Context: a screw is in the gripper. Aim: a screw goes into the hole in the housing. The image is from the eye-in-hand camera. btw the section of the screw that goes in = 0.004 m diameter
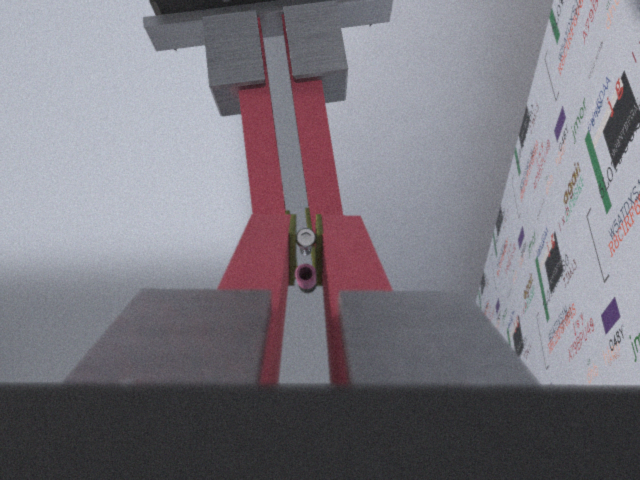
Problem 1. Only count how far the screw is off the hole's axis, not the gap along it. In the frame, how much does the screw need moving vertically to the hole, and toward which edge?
7.3 mm, toward the bottom edge

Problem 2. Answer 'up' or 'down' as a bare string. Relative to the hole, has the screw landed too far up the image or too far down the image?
up

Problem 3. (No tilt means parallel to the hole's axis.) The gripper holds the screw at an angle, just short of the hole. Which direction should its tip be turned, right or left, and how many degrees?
Right, 2 degrees

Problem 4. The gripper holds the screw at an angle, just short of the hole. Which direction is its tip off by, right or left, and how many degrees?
Left, 2 degrees

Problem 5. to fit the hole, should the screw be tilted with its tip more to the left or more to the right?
right
